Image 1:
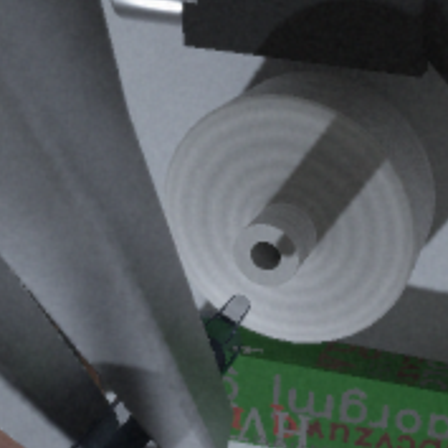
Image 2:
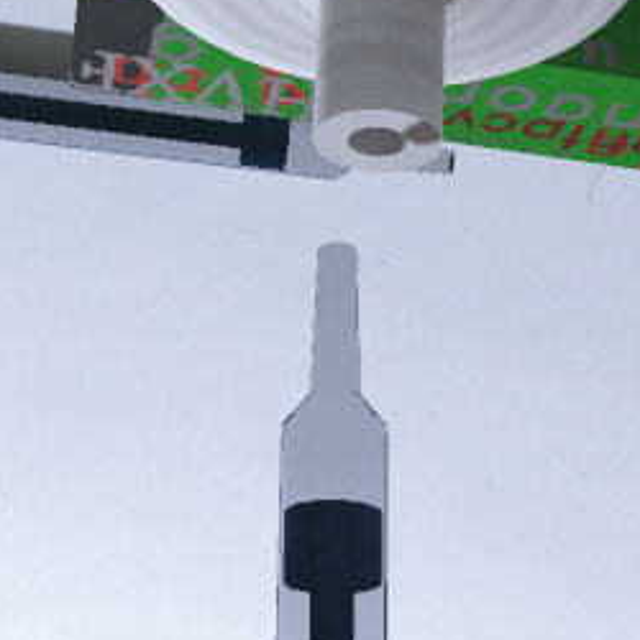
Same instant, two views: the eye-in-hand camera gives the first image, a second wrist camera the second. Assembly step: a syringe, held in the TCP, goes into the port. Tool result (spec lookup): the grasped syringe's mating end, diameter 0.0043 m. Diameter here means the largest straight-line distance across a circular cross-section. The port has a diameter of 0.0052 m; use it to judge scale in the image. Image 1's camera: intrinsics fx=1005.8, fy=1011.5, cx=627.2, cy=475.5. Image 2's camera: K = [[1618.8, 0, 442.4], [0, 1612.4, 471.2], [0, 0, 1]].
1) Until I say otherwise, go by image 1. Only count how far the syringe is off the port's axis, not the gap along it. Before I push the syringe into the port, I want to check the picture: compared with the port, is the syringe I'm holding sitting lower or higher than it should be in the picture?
lower
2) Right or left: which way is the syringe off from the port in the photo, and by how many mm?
Left, 3.3 mm
